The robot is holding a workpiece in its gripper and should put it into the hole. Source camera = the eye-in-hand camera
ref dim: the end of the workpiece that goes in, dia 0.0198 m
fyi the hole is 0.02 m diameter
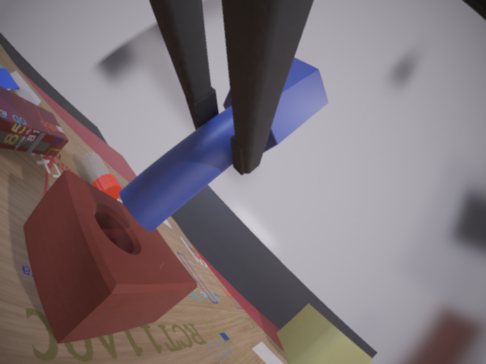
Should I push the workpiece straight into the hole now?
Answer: No. Swing the workpiece's tail end 3° toward the top of the picture and 3° toward the viewer, pivoting on its leading end. Move the workpiece 5 mm toward the viewer. Then push it straight in.
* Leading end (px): [136, 211]
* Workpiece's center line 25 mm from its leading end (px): [185, 170]
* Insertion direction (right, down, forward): [-0.73, 0.66, -0.19]
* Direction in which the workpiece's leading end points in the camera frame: [-0.74, 0.63, -0.25]
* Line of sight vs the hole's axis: 68°
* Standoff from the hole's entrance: 8 mm
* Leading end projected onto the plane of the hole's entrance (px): [121, 225]
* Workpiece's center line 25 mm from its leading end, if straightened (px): [183, 167]
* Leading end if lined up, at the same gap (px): [133, 213]
